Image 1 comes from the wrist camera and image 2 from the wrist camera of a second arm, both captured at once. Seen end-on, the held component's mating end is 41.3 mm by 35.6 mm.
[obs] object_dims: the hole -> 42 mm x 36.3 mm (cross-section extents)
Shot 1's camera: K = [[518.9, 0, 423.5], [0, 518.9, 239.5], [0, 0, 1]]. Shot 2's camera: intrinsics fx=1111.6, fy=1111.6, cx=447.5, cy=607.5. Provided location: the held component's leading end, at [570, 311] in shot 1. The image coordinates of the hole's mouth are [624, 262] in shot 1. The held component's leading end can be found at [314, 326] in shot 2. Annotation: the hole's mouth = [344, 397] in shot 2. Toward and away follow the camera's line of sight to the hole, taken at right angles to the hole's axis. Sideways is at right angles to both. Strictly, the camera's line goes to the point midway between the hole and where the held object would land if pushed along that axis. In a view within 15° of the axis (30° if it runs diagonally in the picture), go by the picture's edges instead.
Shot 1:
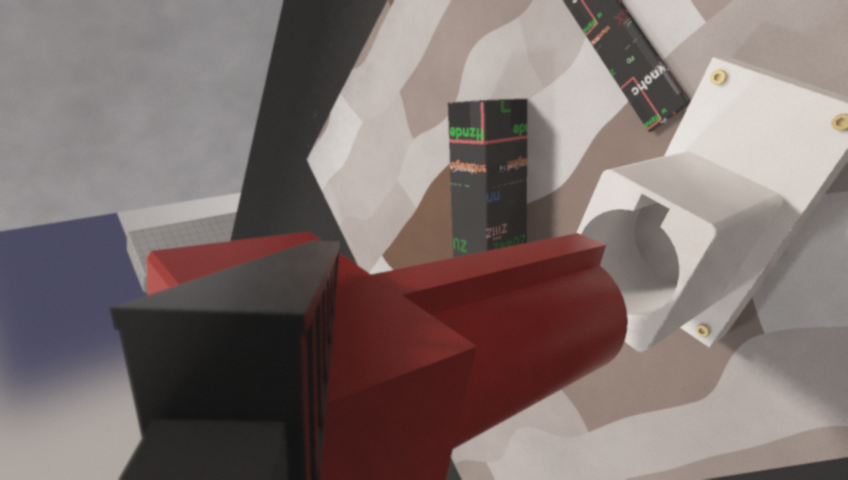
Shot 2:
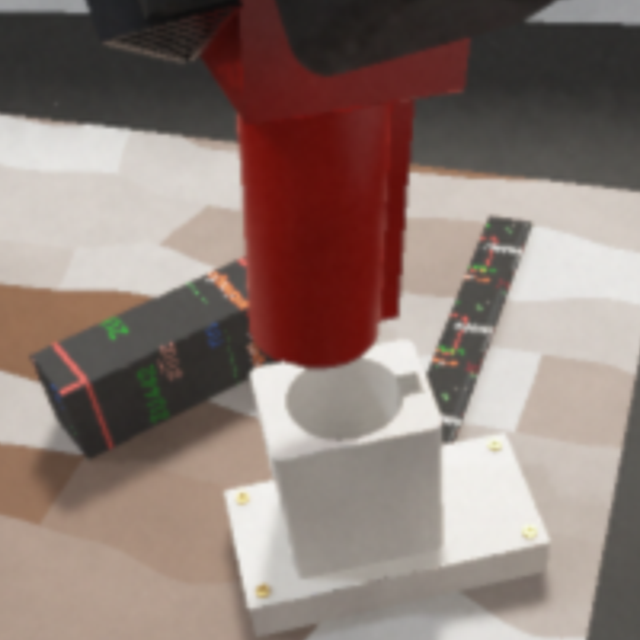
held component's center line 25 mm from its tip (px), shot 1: [518, 331]
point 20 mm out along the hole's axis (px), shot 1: [590, 278]
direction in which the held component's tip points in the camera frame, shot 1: [0.74, -0.12, 0.67]
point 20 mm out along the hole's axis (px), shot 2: [338, 346]
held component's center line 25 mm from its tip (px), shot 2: [314, 248]
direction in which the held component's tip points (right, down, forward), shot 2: [-0.09, 0.60, 0.79]
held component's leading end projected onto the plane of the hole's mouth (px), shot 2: [326, 409]
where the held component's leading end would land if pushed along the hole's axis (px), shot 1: [625, 283]
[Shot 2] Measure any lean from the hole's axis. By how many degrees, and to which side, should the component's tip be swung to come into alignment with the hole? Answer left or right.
6 degrees, right
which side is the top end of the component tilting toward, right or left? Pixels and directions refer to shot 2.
right
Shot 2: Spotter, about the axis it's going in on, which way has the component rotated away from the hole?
Counterclockwise
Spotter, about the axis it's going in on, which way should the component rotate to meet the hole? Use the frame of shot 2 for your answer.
Clockwise
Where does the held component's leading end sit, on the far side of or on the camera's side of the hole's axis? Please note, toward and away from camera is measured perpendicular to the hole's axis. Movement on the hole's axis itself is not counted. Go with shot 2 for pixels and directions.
camera's side
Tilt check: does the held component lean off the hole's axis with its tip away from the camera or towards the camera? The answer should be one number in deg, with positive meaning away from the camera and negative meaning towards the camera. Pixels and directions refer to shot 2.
-1
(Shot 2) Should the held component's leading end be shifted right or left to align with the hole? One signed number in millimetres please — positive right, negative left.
6
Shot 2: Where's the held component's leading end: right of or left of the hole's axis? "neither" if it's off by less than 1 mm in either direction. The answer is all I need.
left
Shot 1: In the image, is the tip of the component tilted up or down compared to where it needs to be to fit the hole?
down
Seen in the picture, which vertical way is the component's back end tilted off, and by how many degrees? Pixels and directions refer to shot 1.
Up, 4°
